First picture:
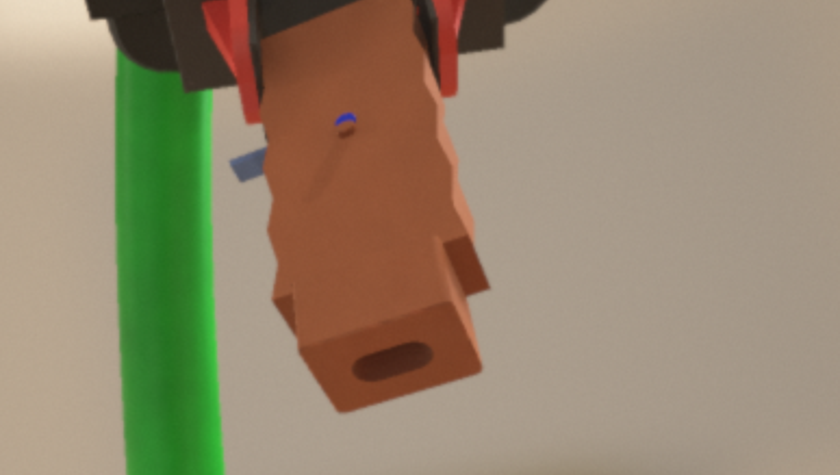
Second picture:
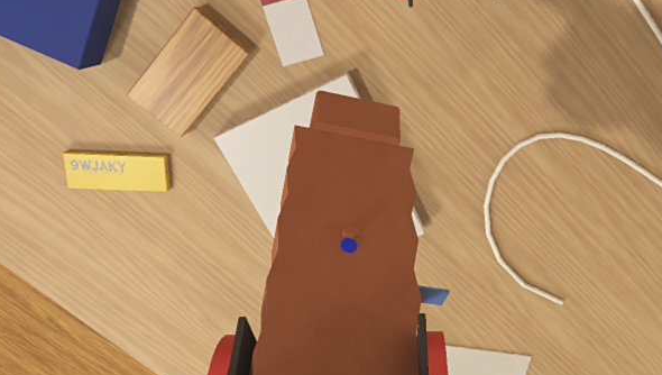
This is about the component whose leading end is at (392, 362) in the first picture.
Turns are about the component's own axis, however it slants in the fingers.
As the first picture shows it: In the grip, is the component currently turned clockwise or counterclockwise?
counterclockwise
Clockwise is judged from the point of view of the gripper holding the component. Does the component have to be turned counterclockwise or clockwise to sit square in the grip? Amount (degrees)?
16 degrees counterclockwise
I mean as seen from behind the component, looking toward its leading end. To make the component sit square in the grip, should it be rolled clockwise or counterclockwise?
counterclockwise
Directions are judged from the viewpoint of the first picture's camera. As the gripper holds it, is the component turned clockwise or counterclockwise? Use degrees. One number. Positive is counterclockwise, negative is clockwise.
16
